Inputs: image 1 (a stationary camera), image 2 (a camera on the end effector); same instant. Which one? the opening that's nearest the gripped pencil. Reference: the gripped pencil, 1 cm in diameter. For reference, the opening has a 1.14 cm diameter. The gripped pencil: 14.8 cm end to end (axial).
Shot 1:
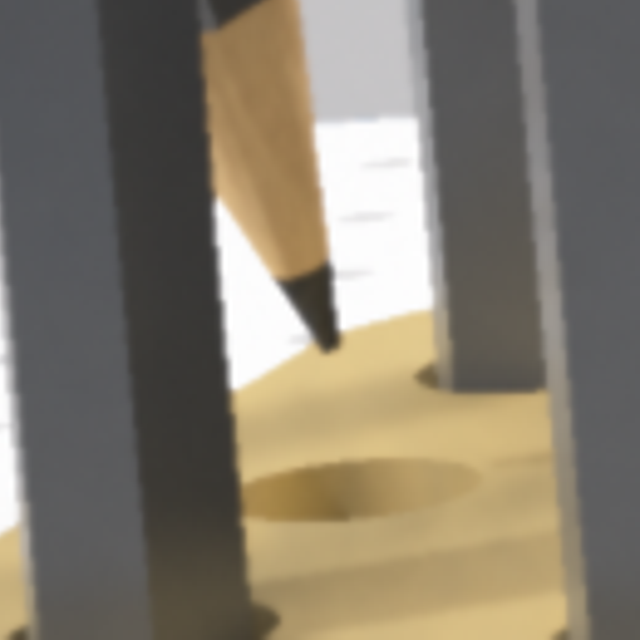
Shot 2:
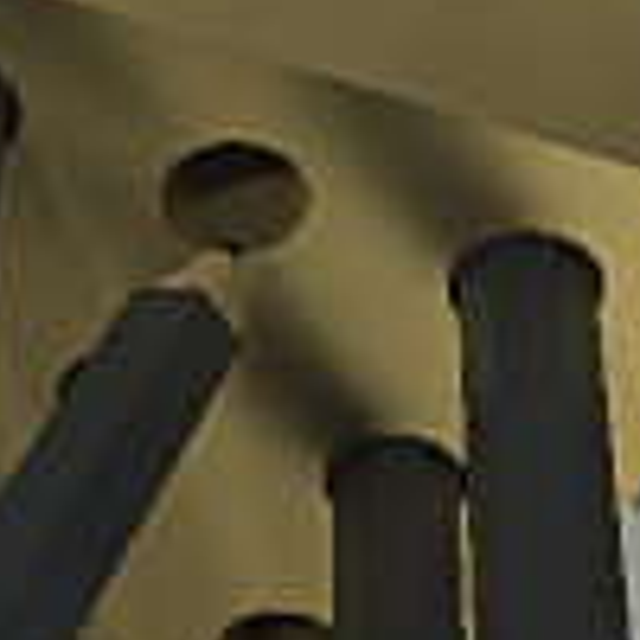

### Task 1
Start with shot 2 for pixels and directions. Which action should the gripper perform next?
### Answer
Tilt the gripped pencil's rear end 12.4° to the right and 14.1° away from the viewer, pivoting on its leading end. Then guide it straight in.
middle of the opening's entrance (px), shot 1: [352, 489]
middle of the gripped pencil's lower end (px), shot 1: [331, 348]
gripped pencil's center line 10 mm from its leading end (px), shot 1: [256, 147]
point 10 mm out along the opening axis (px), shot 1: [333, 264]
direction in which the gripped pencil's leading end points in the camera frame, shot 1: [0.31, 0.90, 0.30]
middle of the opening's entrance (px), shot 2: [234, 199]
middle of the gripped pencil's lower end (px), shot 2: [232, 245]
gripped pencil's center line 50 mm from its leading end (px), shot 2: [42, 559]
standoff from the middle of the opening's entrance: 6.3 mm
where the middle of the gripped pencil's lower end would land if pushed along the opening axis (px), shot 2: [234, 195]
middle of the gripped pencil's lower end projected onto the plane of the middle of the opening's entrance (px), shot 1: [344, 490]
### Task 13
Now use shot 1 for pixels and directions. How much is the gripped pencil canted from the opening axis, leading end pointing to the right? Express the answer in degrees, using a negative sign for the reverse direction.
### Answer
14.3
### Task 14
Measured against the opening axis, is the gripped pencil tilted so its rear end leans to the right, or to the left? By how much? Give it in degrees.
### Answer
left, 14.3°
